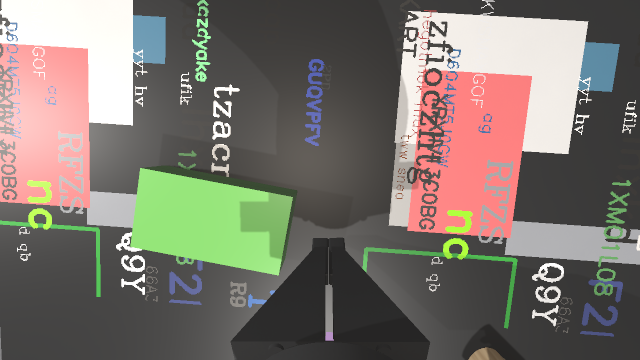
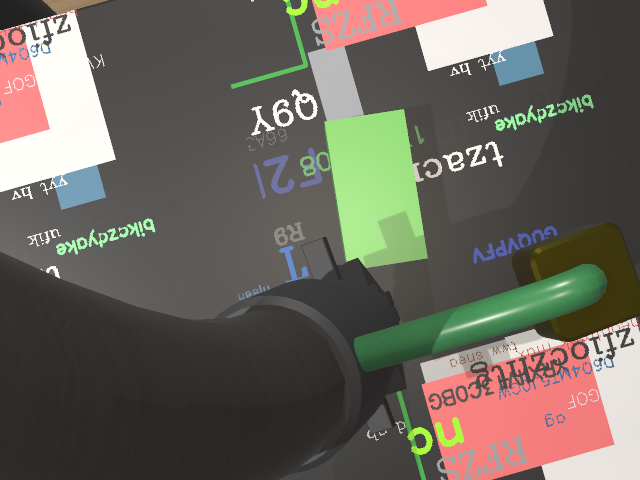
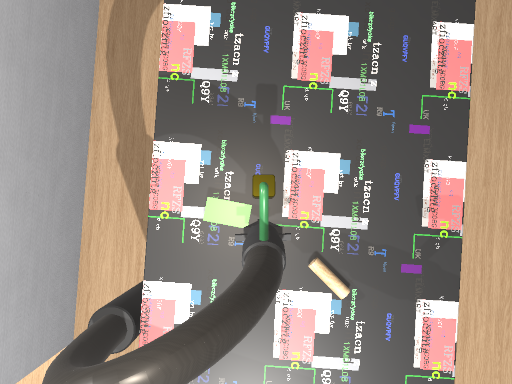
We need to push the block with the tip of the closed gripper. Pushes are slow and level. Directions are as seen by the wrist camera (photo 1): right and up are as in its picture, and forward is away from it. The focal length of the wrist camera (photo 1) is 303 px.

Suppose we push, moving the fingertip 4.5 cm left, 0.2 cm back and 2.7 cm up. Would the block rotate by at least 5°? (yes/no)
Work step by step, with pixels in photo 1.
The push goes from (328, 242) to (250, 196).
In photo 1, it goes mostly left.
The center of mass is at (218, 217).
The push's line passes above the center of mass.
Pushing left, above the center of mass, turns it counterclockwise.
Answer: yes

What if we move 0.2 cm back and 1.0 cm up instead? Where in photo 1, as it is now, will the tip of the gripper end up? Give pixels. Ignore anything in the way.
(328, 225)

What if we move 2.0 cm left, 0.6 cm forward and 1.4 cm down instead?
(295, 263)
